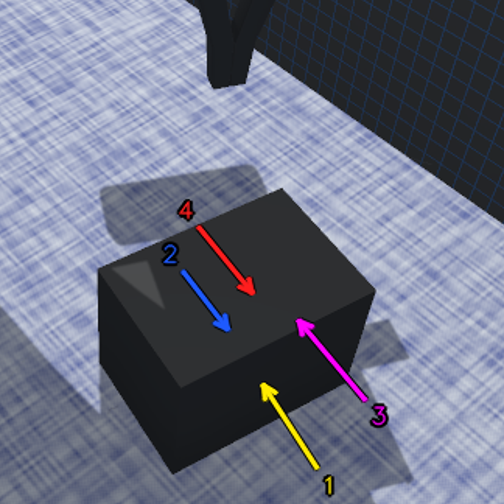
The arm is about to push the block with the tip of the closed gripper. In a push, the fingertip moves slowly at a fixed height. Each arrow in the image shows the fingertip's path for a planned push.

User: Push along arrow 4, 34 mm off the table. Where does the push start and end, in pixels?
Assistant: From [198, 227] to [252, 292]

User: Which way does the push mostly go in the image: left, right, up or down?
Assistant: down

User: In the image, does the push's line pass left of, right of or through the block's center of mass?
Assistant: Right of it

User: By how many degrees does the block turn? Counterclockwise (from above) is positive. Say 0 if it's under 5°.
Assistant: -21
